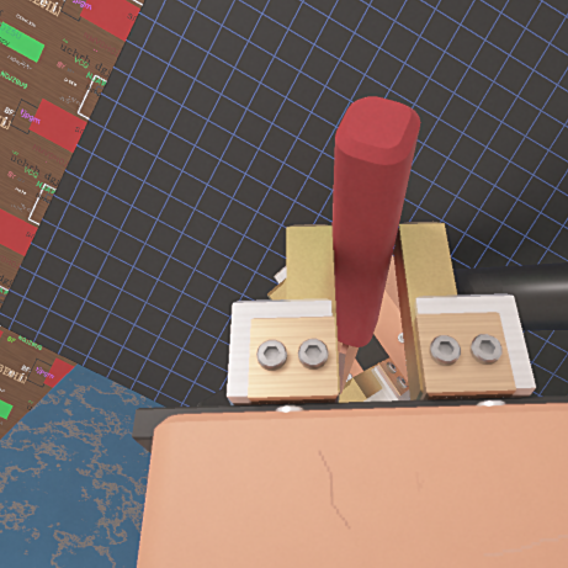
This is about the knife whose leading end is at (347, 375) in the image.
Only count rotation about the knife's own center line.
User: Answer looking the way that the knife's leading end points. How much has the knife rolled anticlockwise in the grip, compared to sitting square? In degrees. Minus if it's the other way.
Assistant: -23.0
